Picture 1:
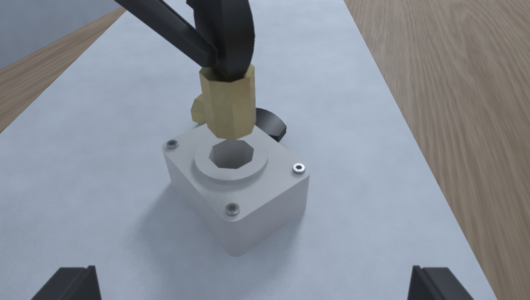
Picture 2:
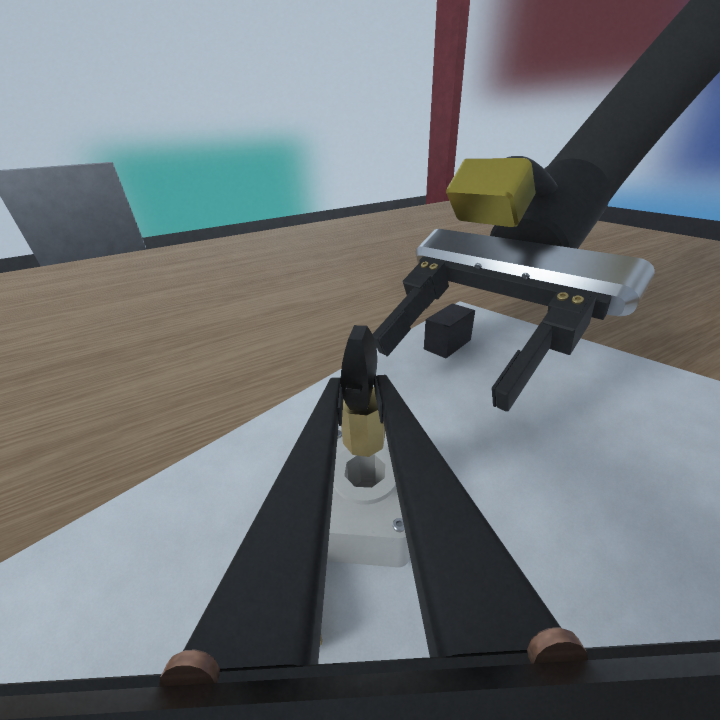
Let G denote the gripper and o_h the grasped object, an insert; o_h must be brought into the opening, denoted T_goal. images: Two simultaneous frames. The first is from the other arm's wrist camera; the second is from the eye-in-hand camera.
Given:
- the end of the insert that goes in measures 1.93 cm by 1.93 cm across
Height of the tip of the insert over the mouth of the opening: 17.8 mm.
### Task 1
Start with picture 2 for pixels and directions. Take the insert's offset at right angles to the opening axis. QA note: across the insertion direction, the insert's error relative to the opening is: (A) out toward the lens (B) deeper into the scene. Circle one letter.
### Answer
B

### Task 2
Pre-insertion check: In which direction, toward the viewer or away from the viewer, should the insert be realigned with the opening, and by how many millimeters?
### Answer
Toward the viewer, 2.8 mm
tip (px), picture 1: (232, 125)
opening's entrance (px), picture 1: (231, 153)
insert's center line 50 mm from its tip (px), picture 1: (220, 2)
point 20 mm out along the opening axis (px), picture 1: (228, 118)
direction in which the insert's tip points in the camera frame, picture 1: [0.01, 0.75, 0.66]
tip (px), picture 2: (364, 441)
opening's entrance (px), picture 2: (365, 469)
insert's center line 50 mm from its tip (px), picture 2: (359, 354)
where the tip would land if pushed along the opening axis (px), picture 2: (365, 465)
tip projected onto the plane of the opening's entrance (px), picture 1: (235, 156)

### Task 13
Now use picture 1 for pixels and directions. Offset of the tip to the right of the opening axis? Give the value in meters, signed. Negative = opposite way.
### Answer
0.0014

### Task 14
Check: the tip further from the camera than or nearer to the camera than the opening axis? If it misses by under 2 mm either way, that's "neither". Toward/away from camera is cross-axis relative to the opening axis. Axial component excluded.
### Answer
nearer

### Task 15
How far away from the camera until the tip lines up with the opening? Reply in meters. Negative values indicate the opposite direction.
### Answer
0.0025
